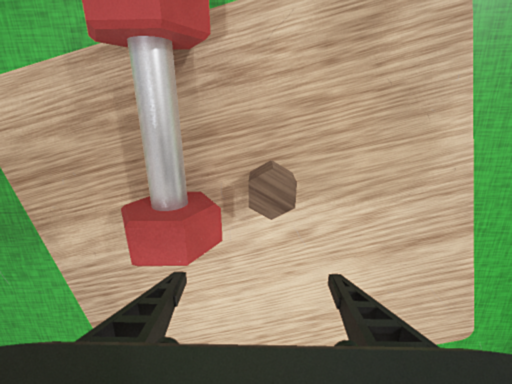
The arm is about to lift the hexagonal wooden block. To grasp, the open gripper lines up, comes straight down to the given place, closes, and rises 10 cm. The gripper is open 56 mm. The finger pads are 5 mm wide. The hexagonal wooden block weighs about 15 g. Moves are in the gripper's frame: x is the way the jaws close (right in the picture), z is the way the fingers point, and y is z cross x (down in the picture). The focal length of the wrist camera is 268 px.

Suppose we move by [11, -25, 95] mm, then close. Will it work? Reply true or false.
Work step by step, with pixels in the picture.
Open fingertips: [234, 163] and [313, 164]
Their height above the table: 17 mm
Way in: clear.
The fingers overlap it by 10 mm from their tips.
They meet a corner or a slope.
That's too steep for friction to hold.
Answer: false

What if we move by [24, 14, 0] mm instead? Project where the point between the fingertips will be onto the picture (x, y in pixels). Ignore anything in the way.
[315, 308]

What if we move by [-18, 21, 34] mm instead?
[223, 271]

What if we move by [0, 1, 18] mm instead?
[257, 255]

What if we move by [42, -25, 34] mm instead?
[345, 192]

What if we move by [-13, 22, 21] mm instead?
[231, 289]

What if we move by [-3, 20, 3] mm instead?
[248, 312]

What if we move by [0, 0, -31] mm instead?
[256, 346]

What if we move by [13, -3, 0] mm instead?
[290, 271]
